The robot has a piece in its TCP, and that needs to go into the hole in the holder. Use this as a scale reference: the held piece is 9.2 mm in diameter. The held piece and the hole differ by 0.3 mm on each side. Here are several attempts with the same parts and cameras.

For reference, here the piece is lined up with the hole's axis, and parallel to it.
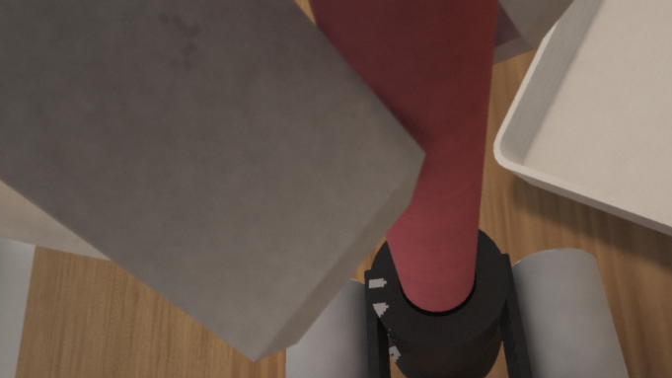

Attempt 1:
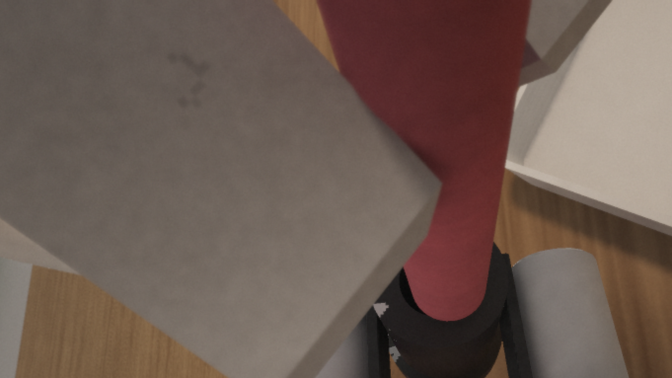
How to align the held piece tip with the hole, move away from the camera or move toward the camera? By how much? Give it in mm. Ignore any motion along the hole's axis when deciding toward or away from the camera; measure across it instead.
Away, 1 mm

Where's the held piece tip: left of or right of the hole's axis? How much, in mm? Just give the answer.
Right, 1 mm

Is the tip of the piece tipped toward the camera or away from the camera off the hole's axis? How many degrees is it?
Away, 2°

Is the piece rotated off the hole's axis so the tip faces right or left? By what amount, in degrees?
0°
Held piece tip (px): (448,284)
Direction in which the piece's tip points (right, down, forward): [0.14, 0.30, 0.94]

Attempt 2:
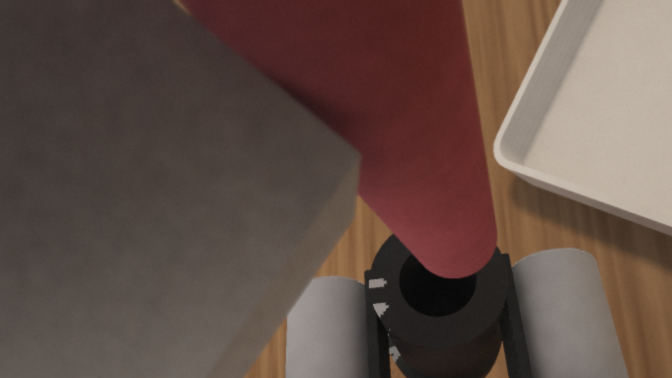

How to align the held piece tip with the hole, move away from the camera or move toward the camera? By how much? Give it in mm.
Toward, 1 mm

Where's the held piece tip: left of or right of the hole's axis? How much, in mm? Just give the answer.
Right, 2 mm

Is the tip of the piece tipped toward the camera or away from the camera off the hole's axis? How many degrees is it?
Away, 9°

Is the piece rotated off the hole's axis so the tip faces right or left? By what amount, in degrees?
Right, 7°
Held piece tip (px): (454,236)
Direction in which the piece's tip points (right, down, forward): [0.25, 0.16, 0.96]

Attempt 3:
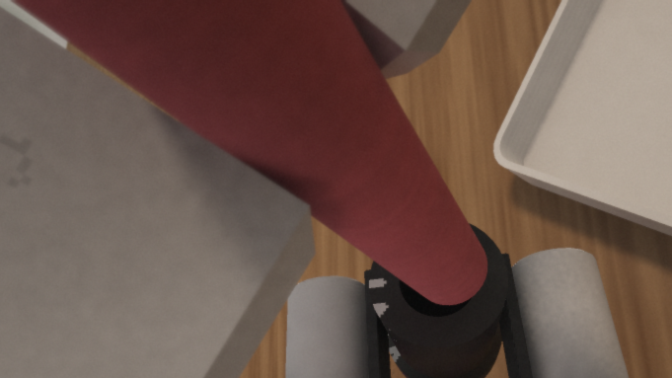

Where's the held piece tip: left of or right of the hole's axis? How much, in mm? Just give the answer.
Right, 2 mm

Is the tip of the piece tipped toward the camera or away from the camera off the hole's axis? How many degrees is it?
Away, 5°

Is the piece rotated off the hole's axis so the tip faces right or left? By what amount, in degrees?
Right, 12°
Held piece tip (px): (449,267)
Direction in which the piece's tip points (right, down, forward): [0.34, 0.21, 0.92]

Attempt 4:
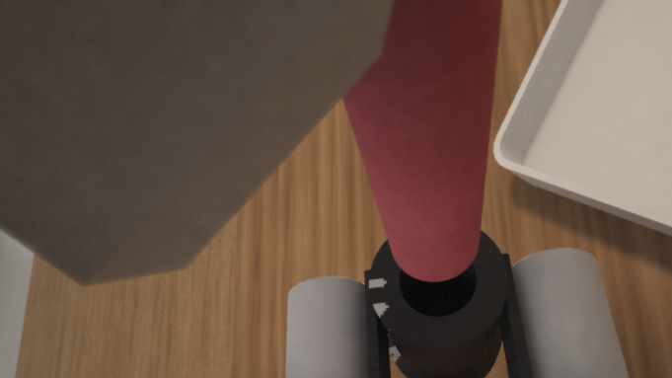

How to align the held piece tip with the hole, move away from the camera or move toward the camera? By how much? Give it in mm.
0 mm

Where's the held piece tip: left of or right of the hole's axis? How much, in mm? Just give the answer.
0 mm

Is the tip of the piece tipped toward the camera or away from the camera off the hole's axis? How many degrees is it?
0°

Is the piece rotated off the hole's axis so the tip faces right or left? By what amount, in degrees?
0°
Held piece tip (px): (434,240)
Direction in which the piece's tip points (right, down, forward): [0.13, 0.32, 0.94]

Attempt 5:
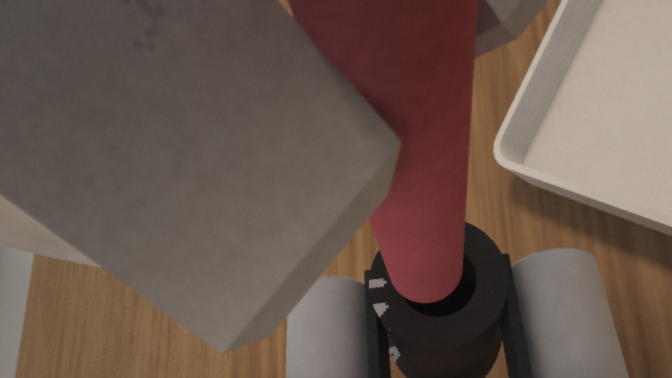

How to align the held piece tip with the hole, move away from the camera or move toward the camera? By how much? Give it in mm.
Toward, 1 mm

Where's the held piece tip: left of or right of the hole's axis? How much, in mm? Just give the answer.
Left, 1 mm

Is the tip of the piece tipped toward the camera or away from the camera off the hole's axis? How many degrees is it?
Away, 1°

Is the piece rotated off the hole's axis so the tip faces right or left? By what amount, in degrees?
0°
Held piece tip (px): (425,267)
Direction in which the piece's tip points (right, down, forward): [0.12, 0.30, 0.95]

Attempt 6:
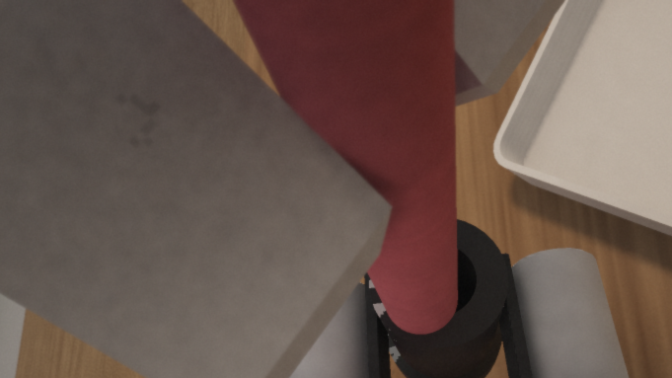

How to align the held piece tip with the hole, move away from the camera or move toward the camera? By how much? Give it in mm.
Away, 2 mm

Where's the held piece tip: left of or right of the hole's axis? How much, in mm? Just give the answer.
Left, 2 mm

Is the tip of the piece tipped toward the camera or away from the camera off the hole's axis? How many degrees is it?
0°

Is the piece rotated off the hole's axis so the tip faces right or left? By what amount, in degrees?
0°
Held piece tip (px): (420,298)
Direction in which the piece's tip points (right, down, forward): [0.13, 0.32, 0.94]

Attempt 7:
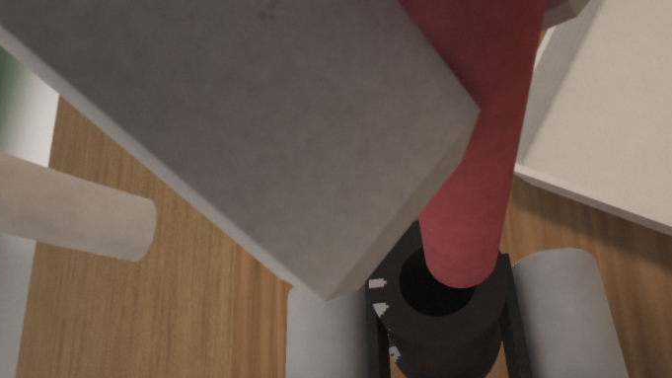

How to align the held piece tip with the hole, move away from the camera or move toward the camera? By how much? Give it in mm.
Toward, 3 mm

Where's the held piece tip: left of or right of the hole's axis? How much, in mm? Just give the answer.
Right, 3 mm

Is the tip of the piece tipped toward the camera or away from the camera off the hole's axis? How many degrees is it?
0°

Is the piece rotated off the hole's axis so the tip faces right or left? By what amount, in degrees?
0°
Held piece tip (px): (460,254)
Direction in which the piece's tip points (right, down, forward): [0.13, 0.32, 0.94]
